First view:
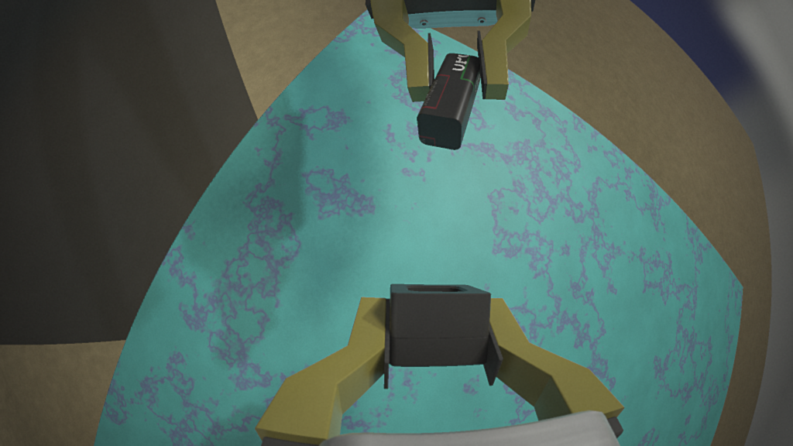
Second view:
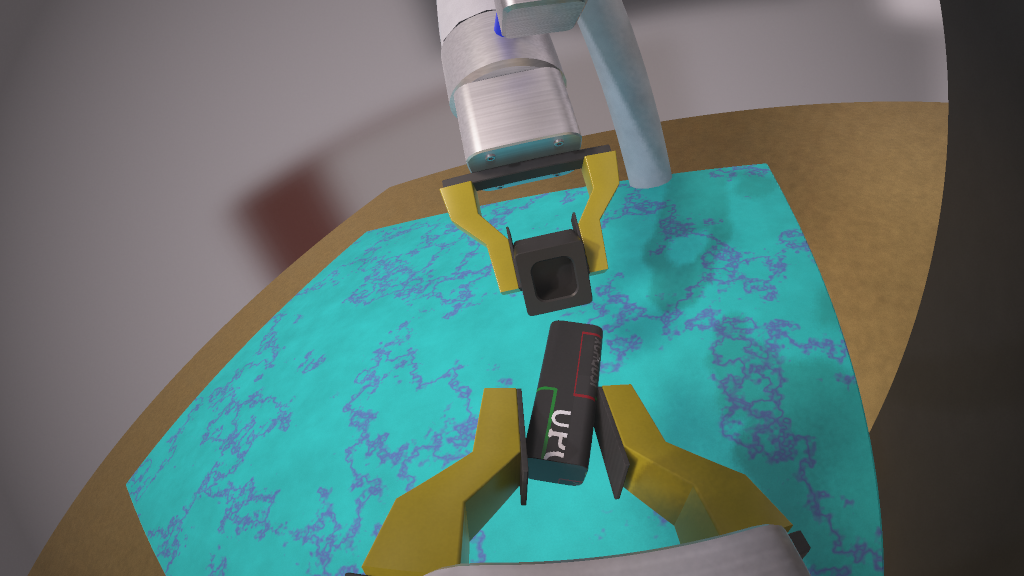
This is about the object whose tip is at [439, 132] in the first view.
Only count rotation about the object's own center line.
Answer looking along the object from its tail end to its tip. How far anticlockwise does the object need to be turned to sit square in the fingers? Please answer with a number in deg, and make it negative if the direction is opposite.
-3
